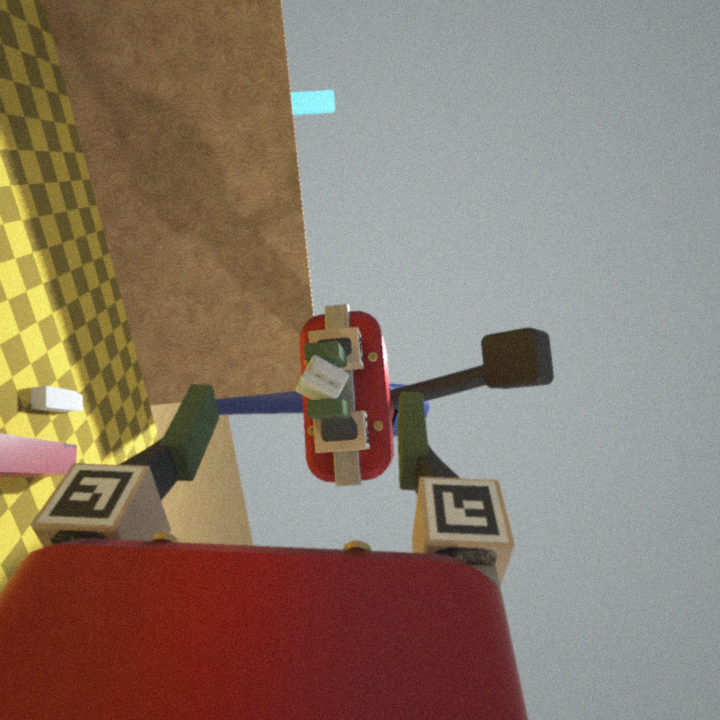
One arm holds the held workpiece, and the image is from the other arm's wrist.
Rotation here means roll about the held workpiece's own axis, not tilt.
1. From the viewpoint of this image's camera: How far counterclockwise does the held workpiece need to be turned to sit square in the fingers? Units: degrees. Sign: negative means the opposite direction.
32

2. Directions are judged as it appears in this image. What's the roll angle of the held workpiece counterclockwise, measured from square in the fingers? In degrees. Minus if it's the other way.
-32

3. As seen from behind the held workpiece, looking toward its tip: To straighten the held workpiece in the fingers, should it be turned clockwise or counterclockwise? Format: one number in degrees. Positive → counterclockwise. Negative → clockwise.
-32

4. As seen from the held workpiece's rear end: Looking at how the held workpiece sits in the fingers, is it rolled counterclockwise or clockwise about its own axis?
Counterclockwise
